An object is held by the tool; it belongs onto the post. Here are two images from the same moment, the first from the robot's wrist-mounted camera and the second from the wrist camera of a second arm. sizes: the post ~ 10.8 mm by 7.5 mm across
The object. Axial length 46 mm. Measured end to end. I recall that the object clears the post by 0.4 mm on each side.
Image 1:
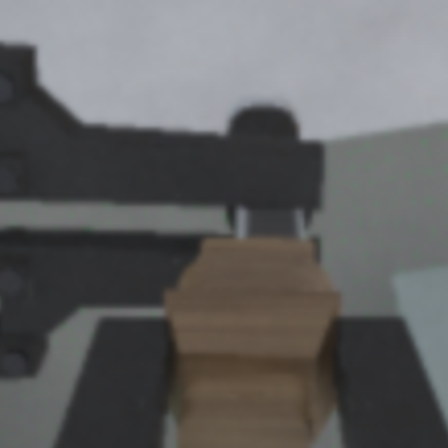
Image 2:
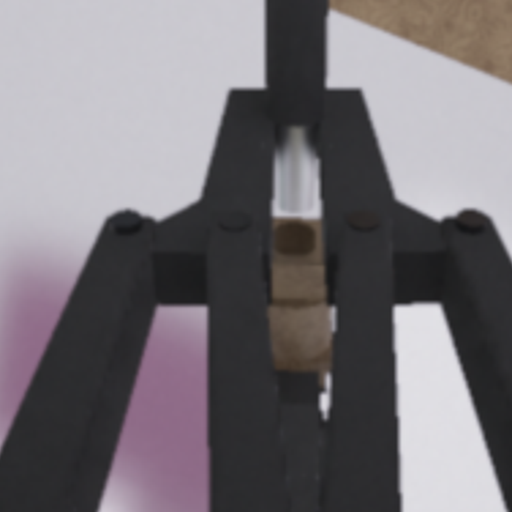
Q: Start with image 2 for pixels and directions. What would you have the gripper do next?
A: Swing the object's back end 3° further from the camera, pivoting on its leading end. Move the object 2.3 mm further from the camera. Then guide it straight on.

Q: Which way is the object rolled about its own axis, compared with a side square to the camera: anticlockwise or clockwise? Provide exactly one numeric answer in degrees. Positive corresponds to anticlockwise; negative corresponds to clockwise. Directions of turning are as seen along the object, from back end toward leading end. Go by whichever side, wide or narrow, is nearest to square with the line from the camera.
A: -1
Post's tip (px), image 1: (272, 256)
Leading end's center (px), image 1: (258, 278)
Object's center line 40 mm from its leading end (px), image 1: (245, 417)
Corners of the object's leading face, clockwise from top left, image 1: (202, 237), (314, 239), (312, 319), (203, 317)
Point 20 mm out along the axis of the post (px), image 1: (276, 310)
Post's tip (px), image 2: (295, 196)
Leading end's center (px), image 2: (294, 238)
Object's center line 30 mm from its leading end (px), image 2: (290, 351)
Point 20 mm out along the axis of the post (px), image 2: (294, 275)
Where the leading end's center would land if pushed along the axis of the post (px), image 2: (294, 203)
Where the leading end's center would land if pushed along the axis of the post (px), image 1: (257, 257)
